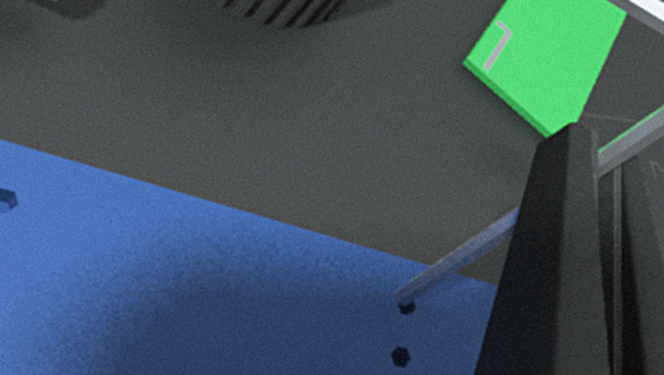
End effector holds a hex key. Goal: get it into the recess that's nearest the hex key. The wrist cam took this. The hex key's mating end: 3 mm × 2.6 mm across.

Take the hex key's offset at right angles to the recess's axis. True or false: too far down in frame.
False
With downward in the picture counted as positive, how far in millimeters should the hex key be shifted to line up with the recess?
+2 mm
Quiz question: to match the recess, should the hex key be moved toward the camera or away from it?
Away from it
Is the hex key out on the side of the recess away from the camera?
No
